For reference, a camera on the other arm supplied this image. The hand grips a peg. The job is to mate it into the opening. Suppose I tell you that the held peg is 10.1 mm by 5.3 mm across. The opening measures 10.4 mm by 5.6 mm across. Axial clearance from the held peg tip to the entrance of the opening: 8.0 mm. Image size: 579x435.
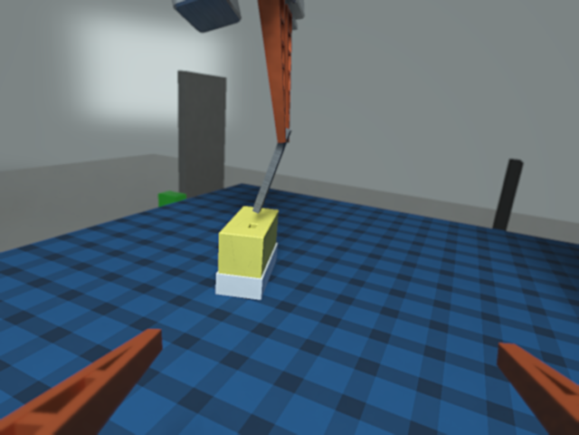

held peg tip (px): [256, 210]
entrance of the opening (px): [252, 225]
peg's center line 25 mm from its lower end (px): [267, 182]
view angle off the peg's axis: 71°
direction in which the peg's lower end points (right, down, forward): [-0.36, 0.88, 0.31]
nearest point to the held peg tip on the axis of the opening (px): [253, 215]
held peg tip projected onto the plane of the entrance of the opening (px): [256, 220]
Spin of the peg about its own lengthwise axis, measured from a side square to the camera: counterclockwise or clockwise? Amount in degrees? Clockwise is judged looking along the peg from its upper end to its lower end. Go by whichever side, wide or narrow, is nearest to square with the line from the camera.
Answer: Hard to tell from this view: somewhere between 16° clockwise and 21° counterclockwise. A closer look or another angle would help.
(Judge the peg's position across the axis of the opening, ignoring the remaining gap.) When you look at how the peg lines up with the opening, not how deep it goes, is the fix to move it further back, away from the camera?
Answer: No
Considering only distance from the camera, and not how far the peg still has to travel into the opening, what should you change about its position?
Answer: Move it closer to the camera
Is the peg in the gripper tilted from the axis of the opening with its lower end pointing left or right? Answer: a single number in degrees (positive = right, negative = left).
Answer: -17
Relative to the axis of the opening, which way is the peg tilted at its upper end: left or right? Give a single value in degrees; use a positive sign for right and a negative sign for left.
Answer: +17
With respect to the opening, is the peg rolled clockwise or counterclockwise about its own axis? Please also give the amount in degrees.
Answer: Can't tell exactly from this view: somewhere between 31° clockwise and 6° counterclockwise. A closer look or another angle would help.
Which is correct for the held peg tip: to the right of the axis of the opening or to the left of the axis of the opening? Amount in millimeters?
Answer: 2 mm right
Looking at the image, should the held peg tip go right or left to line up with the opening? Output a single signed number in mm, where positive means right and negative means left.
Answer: -2
